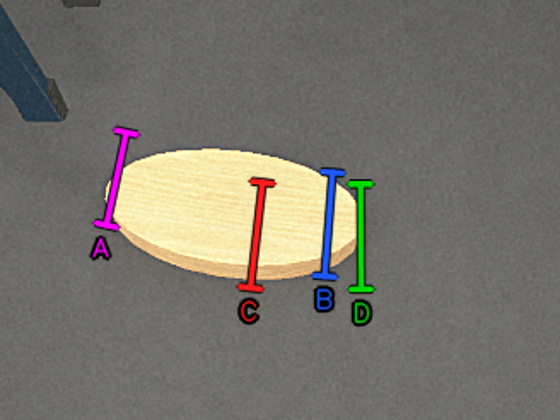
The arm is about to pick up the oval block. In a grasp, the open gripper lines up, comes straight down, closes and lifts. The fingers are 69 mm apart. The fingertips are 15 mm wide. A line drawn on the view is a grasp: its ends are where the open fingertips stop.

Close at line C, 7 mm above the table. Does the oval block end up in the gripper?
No
